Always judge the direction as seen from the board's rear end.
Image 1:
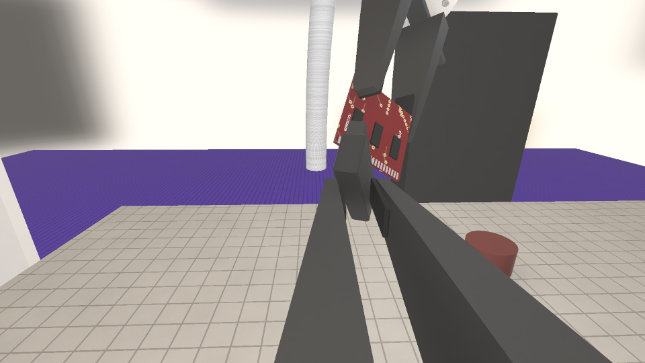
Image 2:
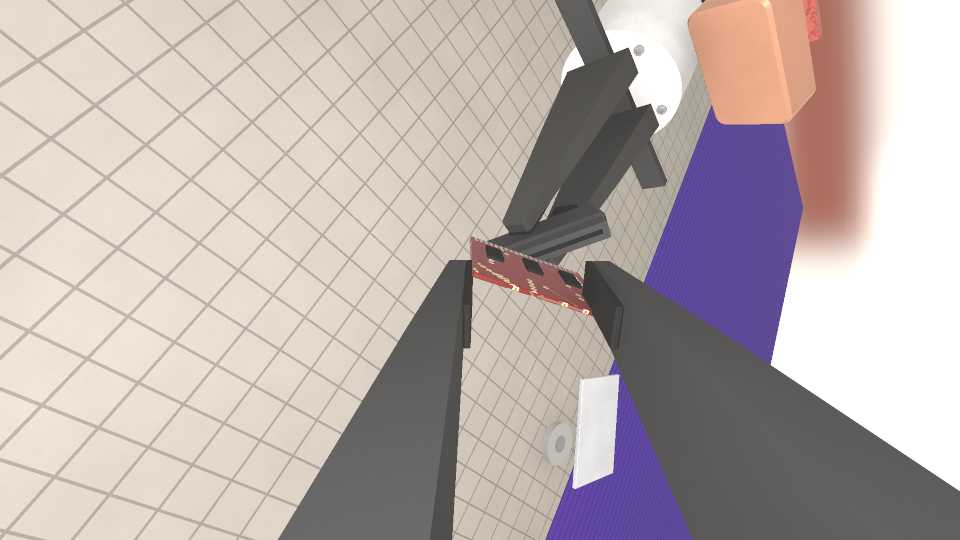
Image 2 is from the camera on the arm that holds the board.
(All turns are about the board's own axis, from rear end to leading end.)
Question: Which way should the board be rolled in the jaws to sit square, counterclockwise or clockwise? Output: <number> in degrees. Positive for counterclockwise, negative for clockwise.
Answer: 19
